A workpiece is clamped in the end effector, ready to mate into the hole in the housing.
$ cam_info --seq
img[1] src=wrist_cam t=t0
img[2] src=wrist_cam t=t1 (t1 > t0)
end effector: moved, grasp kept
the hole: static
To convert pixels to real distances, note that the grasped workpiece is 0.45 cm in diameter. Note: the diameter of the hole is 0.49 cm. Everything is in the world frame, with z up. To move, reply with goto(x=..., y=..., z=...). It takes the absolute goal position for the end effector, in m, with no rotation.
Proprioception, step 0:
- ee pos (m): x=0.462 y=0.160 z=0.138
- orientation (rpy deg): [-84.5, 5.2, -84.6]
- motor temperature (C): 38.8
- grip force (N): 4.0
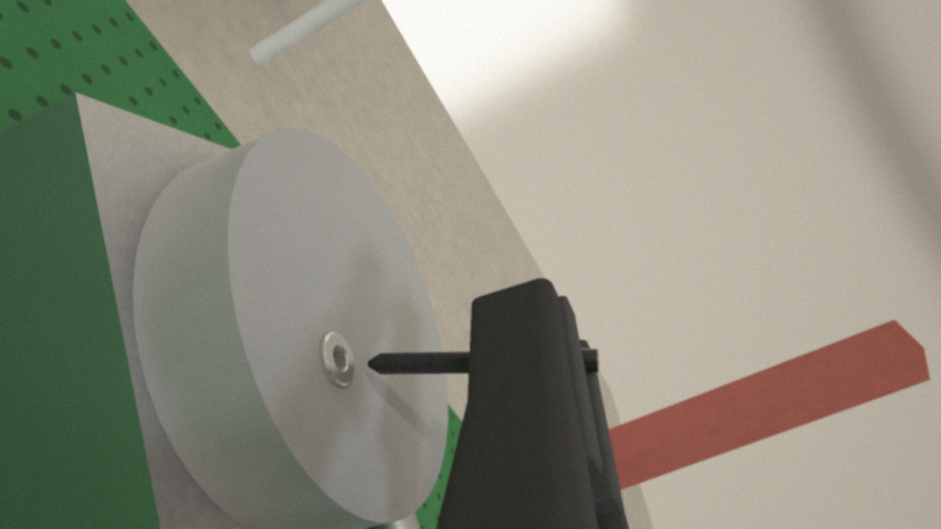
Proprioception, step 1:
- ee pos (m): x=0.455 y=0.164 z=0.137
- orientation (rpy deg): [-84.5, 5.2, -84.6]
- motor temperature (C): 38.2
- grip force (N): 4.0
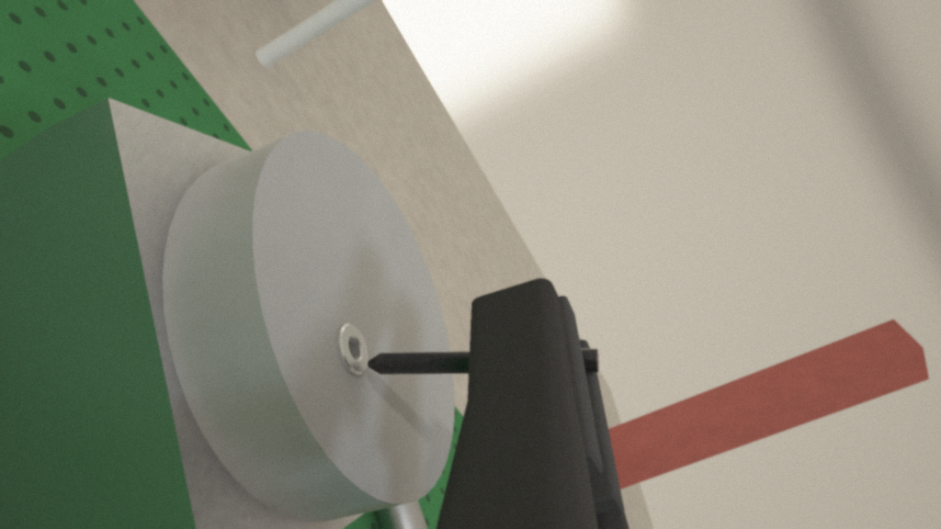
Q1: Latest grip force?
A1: 4.0 N
